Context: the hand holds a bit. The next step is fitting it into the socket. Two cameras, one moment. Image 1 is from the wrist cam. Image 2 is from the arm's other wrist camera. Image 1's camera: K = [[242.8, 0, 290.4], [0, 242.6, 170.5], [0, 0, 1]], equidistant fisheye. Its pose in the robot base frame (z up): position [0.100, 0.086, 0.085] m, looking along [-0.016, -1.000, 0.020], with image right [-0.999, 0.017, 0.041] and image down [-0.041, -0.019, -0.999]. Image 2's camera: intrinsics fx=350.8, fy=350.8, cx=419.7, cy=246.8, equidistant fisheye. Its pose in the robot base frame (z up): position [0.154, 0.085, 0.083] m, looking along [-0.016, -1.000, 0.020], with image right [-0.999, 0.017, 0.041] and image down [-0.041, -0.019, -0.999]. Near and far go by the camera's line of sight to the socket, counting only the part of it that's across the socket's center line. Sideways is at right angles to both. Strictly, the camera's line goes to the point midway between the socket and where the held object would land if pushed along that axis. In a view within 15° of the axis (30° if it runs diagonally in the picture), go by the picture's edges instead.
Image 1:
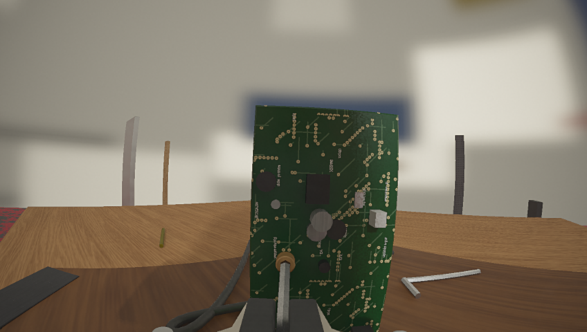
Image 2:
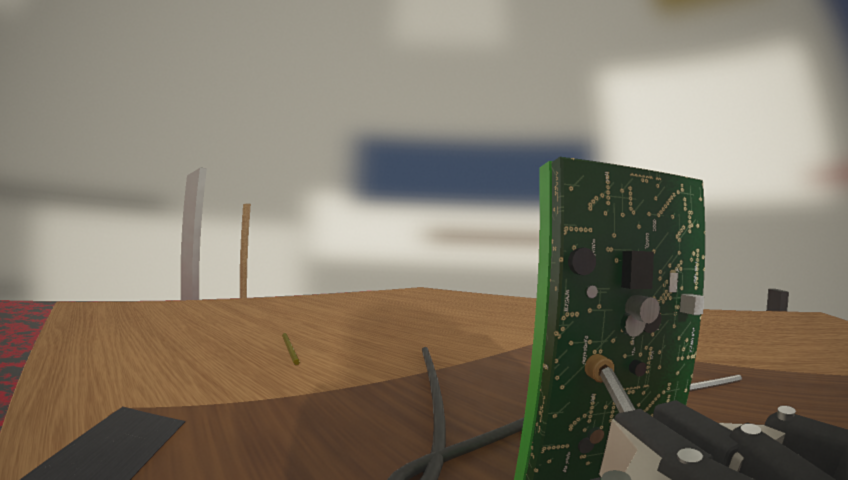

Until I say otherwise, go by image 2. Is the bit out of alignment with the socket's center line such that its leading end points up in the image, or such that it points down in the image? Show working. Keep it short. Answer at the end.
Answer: Leading end at (605, 371)
10 mm back along its center line: (619, 396)
If it were straight, that would be at (624, 383)
The difference has a component of 14.2 px down in the image
At about 3.94 px/mm, that's 14.2 / 3.94 = 3.6 mm
Its rear end leans asin(3.6 / 10) = 21° that way, so its leading end points up in the image
=> up
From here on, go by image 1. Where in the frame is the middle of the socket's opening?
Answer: (285, 265)
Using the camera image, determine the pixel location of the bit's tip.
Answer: (285, 265)
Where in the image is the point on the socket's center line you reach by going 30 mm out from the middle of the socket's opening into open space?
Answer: (283, 306)
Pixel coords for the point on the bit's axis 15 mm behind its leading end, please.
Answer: (283, 298)
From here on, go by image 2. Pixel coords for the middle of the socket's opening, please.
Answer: (604, 371)
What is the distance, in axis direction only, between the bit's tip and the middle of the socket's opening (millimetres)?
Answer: 0.8
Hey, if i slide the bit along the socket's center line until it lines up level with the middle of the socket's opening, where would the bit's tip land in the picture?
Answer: (604, 370)
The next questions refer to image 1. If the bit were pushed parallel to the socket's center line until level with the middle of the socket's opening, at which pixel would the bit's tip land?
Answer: (285, 264)
